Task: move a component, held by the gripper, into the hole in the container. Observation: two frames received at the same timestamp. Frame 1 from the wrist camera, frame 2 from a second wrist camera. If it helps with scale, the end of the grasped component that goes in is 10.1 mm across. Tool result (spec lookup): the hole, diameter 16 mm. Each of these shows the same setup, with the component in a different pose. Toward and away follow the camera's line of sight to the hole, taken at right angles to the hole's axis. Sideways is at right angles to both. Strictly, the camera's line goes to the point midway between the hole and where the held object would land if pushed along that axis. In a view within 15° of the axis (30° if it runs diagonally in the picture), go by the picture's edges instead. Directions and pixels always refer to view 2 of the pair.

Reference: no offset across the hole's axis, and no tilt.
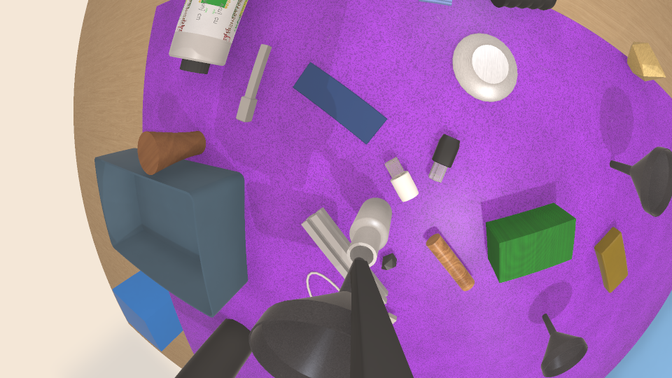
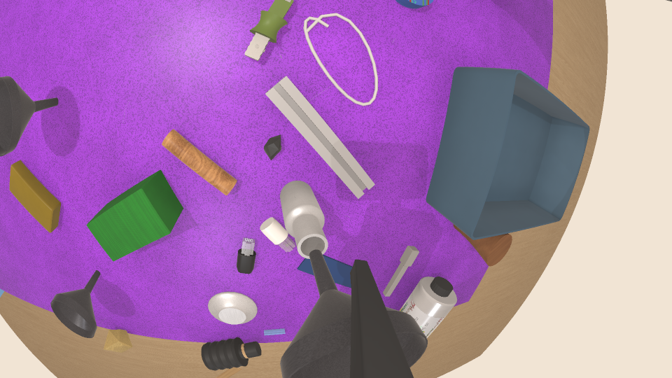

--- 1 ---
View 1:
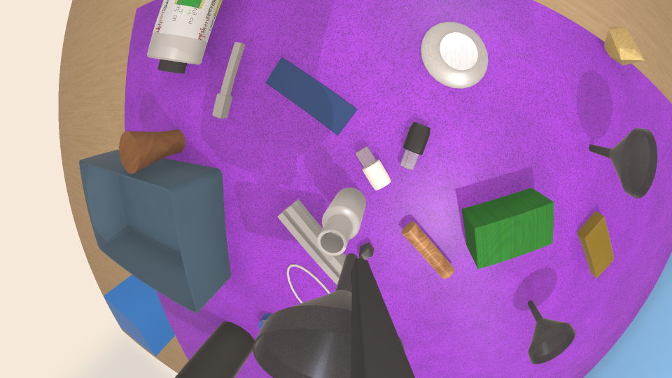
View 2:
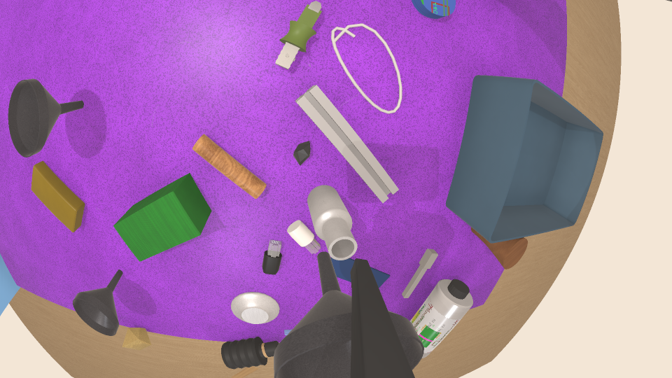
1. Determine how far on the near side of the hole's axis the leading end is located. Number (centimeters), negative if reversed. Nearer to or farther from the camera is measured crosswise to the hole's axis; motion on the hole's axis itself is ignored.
+0.76
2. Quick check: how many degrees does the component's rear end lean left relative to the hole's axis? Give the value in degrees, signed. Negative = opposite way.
+2
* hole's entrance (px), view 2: (343, 248)
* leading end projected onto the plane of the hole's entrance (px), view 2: (320, 247)

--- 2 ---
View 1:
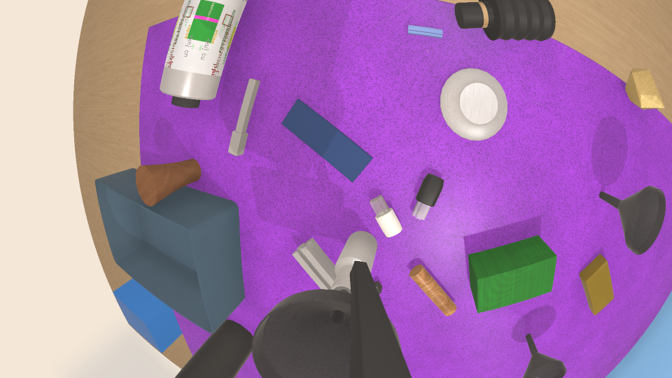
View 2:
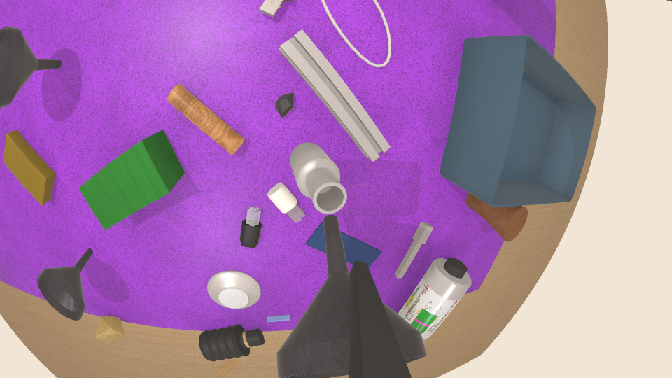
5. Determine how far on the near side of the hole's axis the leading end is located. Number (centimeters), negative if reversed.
-0.67
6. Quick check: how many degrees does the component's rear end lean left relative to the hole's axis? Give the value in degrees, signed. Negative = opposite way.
+15
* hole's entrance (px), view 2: (330, 198)
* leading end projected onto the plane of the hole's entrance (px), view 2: (326, 211)

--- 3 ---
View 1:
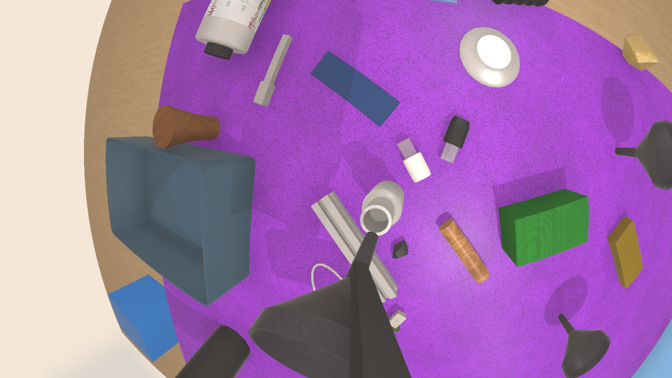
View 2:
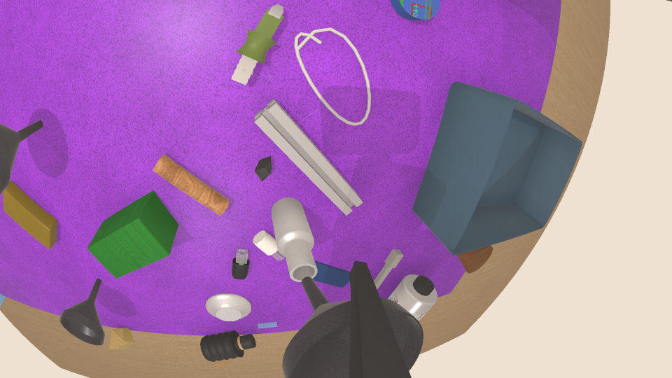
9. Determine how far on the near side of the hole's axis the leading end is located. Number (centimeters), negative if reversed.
+0.60
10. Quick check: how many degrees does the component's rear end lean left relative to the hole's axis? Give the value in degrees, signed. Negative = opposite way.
-7
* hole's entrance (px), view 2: (303, 273)
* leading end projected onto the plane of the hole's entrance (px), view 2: (303, 267)

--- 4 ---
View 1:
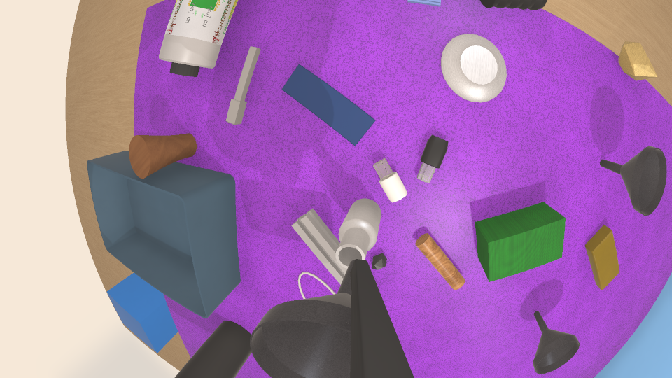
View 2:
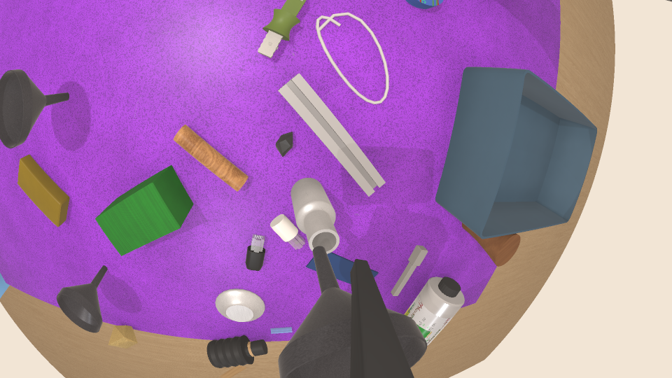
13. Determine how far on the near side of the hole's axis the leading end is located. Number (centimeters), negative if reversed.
+0.13
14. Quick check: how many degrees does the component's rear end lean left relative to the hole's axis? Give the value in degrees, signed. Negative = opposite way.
+1
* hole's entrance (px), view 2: (324, 242)
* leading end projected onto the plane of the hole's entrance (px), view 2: (316, 243)

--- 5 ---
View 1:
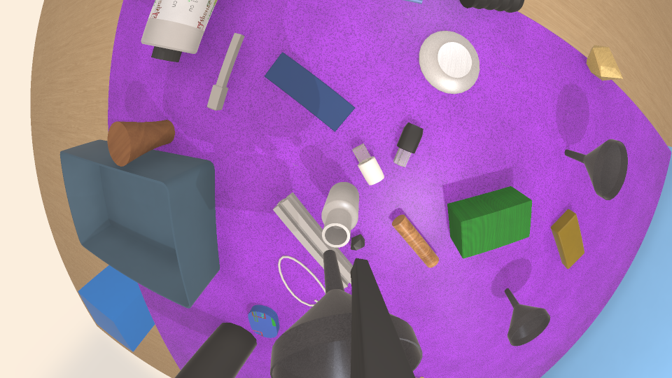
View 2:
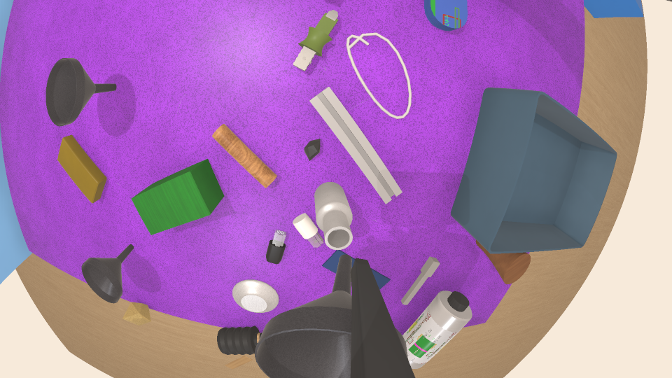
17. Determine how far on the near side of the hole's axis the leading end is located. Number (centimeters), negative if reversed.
-0.05
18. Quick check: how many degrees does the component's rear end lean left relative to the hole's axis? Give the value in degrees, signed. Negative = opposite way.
+11
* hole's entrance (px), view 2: (338, 238)
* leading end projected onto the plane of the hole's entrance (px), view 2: (340, 238)
